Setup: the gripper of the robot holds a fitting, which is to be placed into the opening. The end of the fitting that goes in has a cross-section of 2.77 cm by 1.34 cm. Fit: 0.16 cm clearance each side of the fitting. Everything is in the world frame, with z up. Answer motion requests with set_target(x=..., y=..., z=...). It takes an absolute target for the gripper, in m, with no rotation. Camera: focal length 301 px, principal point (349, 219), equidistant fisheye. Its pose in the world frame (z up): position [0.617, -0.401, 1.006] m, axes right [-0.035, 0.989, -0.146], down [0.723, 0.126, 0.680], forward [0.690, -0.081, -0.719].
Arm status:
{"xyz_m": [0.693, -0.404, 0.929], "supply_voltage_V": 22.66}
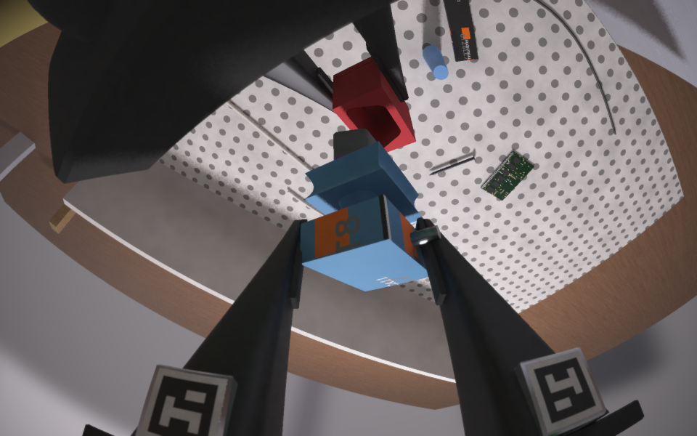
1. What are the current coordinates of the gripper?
[0.693, -0.404, 0.929]
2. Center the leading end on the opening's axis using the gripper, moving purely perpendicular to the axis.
set_target(x=0.692, y=-0.397, z=0.928)
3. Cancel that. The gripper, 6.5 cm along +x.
set_target(x=0.758, y=-0.404, z=0.929)
